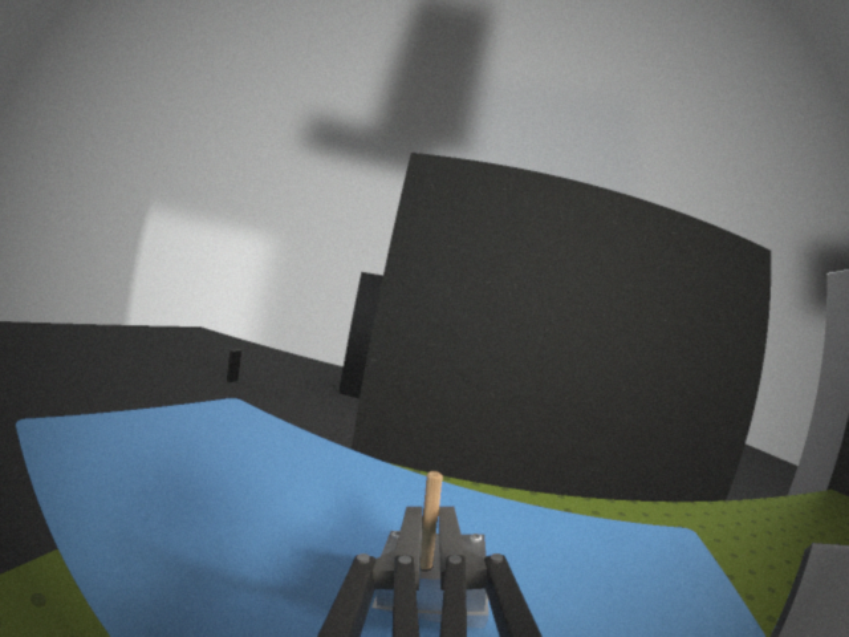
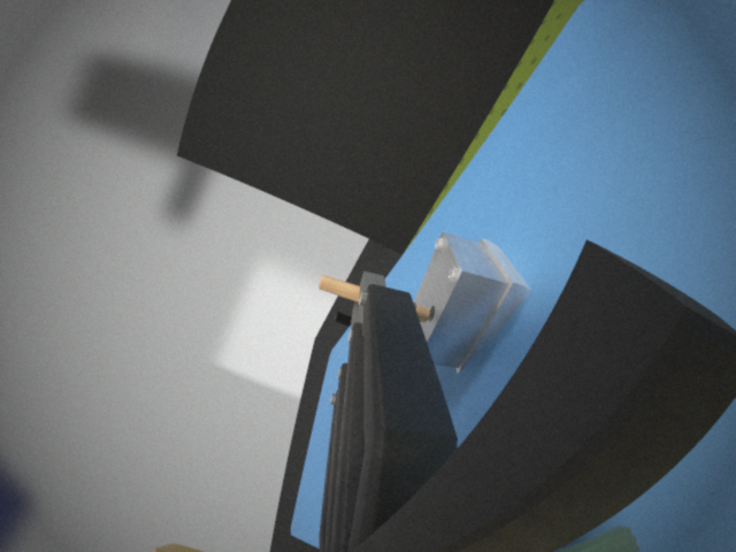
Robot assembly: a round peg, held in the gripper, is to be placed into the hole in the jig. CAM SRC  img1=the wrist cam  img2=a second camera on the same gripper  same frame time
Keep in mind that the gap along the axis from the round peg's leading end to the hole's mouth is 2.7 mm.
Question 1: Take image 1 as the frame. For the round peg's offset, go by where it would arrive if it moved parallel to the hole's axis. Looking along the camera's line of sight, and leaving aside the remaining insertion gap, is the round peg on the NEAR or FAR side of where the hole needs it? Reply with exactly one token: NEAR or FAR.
NEAR
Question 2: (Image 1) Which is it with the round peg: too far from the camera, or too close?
Too close to the camera, 3.3 mm.
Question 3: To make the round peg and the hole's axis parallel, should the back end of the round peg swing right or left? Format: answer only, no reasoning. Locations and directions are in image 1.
left
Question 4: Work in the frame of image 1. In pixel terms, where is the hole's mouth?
[425, 566]
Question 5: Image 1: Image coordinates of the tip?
[424, 566]
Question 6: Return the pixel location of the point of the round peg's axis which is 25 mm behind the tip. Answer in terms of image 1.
[429, 528]
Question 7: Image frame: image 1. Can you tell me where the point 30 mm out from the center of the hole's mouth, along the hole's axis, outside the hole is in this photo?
[424, 521]
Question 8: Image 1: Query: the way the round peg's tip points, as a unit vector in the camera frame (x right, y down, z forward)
[-0.08, 1.00, -0.04]
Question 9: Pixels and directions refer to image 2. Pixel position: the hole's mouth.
[431, 313]
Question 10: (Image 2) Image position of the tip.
[427, 316]
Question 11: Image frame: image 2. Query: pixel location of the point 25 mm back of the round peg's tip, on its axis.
[381, 301]
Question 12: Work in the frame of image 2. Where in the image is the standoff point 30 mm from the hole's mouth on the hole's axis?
[375, 301]
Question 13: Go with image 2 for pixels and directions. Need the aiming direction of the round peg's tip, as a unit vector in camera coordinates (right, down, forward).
[0.94, 0.31, 0.13]
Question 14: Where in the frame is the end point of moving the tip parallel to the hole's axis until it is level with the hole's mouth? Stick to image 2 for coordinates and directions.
[432, 317]
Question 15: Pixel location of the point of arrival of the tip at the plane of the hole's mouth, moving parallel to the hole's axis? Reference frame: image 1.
[424, 570]
